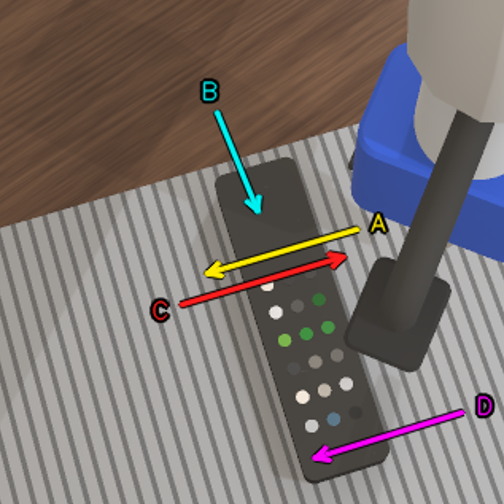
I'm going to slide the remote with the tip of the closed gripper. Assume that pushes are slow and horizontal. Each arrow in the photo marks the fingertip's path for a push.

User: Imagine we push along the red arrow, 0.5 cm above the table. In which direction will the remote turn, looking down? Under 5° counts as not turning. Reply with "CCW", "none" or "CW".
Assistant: CW
